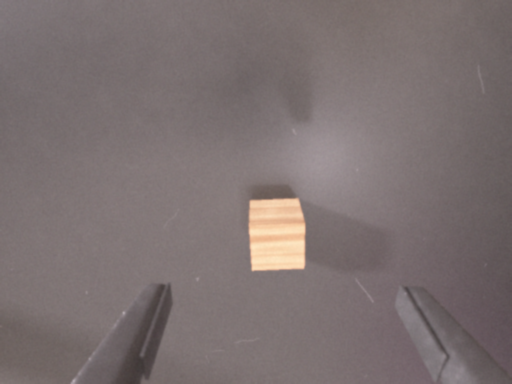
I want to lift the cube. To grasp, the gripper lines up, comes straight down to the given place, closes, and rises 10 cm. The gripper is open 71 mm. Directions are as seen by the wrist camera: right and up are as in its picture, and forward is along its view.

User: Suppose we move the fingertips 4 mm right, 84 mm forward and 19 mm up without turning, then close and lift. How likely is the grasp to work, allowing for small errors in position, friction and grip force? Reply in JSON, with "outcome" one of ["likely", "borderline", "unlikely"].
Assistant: {"outcome": "likely"}

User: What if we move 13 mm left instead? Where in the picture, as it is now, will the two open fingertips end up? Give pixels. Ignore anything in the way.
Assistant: [131, 292] and [356, 295]

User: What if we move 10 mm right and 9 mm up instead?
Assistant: [202, 265] and [427, 267]

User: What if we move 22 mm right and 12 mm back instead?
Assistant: [239, 307] and [494, 310]
